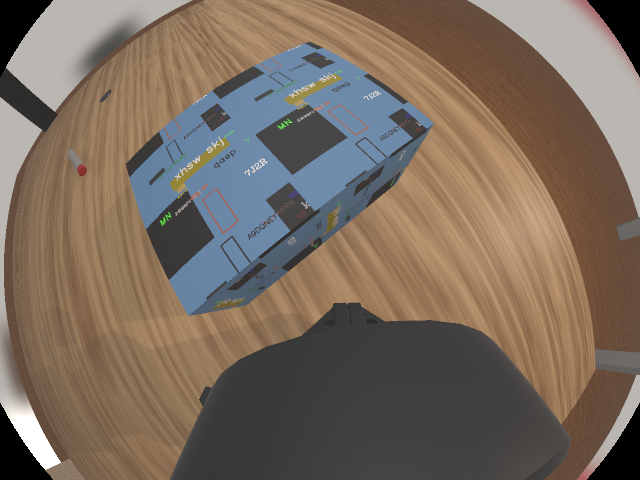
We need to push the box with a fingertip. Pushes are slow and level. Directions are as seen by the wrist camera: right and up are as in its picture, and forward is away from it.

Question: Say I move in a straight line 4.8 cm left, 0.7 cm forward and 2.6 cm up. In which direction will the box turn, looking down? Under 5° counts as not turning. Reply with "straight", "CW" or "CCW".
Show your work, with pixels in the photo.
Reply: The push goes from [346, 313] to [247, 255].
In the photo, it goes mostly left.
The center of mass is at [271, 165]. Projected to the push's height, it's at [277, 177].
The push's line passes below the center of mass.
Pushing left, below the center of mass, turns it clockwise.
Answer: CW

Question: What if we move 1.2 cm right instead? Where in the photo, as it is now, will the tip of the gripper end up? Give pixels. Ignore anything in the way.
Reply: [372, 312]

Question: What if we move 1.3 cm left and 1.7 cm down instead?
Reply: [317, 345]

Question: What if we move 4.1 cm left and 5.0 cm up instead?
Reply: [259, 206]

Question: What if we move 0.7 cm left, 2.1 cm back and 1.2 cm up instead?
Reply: [333, 300]
